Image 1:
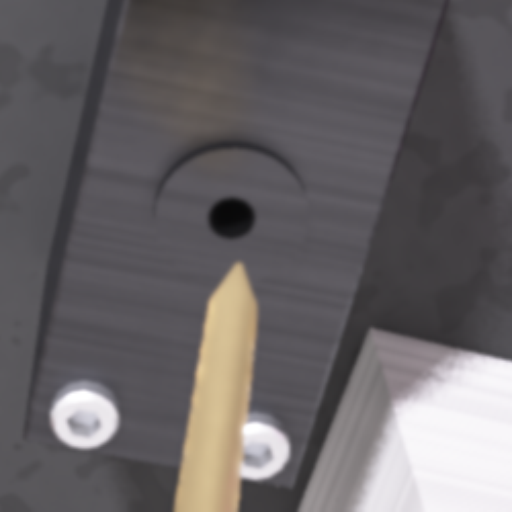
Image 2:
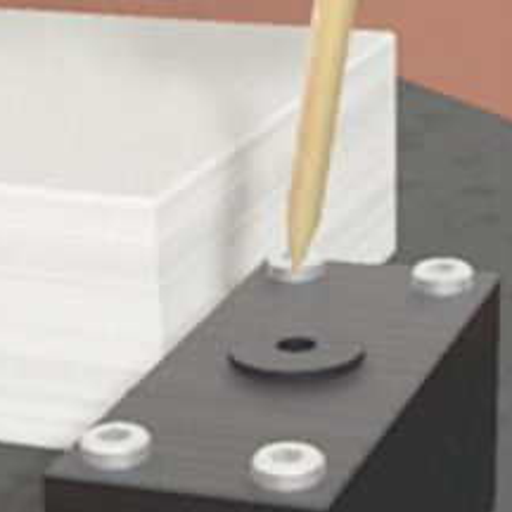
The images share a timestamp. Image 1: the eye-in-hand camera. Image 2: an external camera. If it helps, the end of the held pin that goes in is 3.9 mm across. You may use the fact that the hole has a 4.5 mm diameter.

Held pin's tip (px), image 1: (239, 265)
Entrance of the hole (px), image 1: (231, 218)
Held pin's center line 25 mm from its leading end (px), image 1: (208, 493)
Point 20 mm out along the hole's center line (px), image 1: (251, 363)
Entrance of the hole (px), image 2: (296, 344)
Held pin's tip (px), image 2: (294, 272)
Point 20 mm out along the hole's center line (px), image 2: (292, 161)
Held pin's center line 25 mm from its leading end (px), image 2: (330, 35)
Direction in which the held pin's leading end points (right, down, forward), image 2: [-0.12, 0.87, 0.47]
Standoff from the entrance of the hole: 0.008 m
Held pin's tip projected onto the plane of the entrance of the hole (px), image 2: (295, 346)
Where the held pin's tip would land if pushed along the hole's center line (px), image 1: (231, 212)
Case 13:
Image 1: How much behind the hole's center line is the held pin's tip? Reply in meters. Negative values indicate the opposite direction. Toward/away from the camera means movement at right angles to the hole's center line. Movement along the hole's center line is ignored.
-0.001
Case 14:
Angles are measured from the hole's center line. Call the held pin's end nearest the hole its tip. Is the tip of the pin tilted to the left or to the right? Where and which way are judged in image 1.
The tip is tilted to the right.
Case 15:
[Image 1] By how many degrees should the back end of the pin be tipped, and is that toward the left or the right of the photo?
9.4°, toward the right.
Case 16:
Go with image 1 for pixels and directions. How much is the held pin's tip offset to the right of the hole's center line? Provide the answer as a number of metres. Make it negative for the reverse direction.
0.000
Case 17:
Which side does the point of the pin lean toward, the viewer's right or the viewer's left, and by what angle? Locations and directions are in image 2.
The viewer's left, 9.4°
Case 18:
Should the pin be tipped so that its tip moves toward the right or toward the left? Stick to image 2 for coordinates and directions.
Its tip should move toward the right.
